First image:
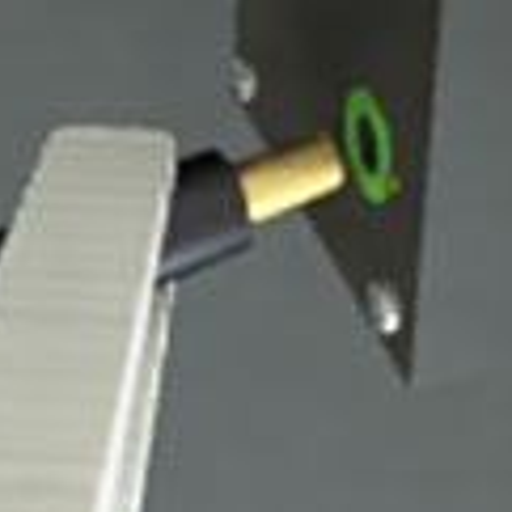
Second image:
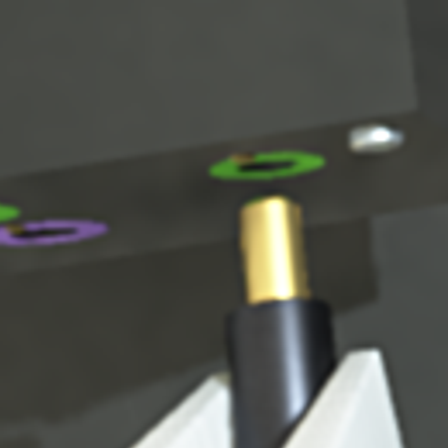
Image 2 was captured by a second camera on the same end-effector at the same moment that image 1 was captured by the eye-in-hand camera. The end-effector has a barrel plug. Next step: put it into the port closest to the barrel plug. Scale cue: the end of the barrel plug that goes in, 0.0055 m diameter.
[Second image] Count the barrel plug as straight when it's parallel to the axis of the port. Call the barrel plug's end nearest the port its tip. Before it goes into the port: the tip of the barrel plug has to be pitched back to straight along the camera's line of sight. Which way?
Toward the lens
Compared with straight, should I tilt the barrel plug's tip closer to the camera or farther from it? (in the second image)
Closer to the camera.
